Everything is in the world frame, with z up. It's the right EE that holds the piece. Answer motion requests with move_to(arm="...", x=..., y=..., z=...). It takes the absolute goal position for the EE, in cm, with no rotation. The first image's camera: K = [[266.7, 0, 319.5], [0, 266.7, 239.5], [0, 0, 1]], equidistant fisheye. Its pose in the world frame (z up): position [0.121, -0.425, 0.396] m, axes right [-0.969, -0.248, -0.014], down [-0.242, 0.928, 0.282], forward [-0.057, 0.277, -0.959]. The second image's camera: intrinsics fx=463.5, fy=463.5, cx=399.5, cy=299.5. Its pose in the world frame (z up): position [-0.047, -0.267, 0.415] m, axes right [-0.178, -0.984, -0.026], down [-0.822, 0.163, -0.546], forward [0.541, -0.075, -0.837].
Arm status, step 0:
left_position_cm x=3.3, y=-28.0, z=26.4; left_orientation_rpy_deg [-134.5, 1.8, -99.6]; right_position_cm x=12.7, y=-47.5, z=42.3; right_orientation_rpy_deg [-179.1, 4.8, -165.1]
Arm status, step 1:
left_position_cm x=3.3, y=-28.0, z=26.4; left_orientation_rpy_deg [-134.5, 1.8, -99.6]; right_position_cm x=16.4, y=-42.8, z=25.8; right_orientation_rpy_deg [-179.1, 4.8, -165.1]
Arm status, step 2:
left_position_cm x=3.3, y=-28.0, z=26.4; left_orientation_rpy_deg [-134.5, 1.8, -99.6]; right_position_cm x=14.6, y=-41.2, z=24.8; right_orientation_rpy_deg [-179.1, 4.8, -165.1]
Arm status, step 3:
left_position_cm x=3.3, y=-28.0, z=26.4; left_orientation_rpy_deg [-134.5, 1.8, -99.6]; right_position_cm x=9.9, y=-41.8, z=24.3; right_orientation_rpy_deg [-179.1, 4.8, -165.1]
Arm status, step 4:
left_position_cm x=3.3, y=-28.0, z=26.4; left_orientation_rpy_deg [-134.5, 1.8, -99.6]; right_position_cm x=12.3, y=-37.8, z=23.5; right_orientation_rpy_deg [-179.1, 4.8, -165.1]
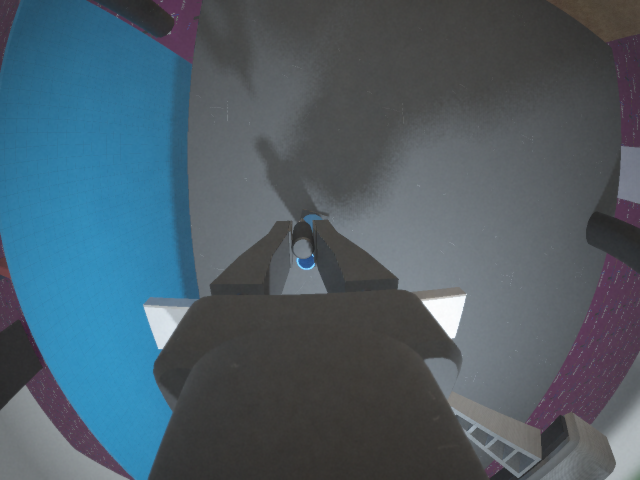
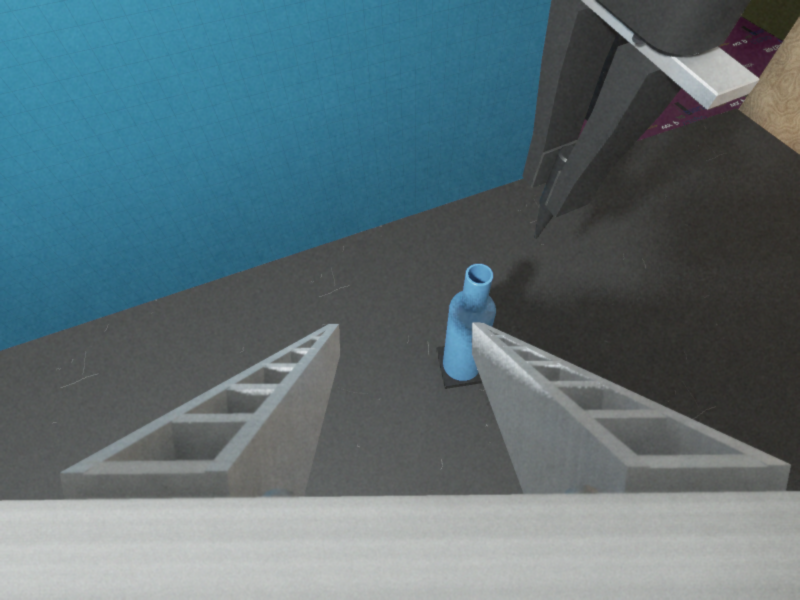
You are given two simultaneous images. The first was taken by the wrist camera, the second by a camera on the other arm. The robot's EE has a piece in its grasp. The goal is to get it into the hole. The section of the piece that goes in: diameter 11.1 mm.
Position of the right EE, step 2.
x=14.6, y=-41.2, z=24.8
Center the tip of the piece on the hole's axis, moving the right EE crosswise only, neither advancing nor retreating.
move_to(arm="right", x=11.1, y=-34.0, z=23.5)
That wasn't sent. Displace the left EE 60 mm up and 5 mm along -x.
move_to(arm="left", x=2.8, y=-28.0, z=32.4)
